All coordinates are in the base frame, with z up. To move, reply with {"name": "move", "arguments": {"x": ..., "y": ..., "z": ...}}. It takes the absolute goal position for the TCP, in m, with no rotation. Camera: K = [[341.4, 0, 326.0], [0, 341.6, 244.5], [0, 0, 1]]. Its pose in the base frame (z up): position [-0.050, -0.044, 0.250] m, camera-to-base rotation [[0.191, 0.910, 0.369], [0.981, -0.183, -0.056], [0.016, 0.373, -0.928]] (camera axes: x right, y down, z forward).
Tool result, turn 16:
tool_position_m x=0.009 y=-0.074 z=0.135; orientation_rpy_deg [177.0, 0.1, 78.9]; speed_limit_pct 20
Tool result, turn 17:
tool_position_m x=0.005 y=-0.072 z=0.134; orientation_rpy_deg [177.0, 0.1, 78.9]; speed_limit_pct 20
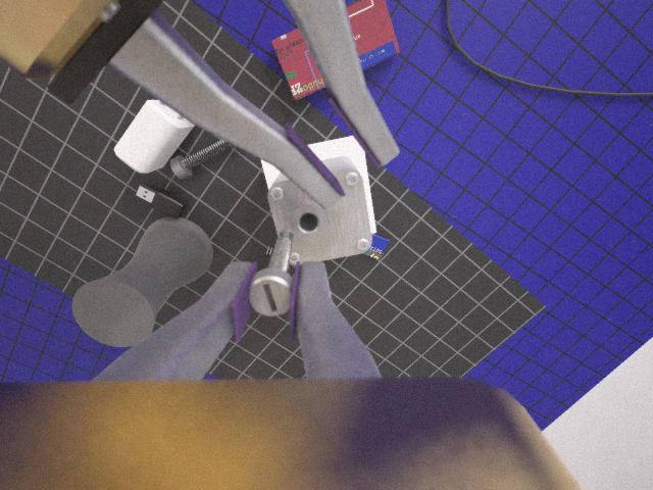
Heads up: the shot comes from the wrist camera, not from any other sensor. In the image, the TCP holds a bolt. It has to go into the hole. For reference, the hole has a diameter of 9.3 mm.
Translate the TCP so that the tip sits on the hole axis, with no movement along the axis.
{"name": "move", "arguments": {"x": 0.002, "y": -0.061, "z": 0.134}}
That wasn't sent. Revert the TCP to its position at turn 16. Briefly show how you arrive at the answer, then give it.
Now at x=0.005 y=-0.072 z=0.134
Move by x=0.004 y=-0.002 z=0.001
x: 0.005 + 0.004 = 0.009
y: -0.072 - 0.002 = -0.074
z: 0.134 + 0.001 = 0.135
Final answer: {"name": "move", "arguments": {"x": 0.009, "y": -0.074, "z": 0.135}}
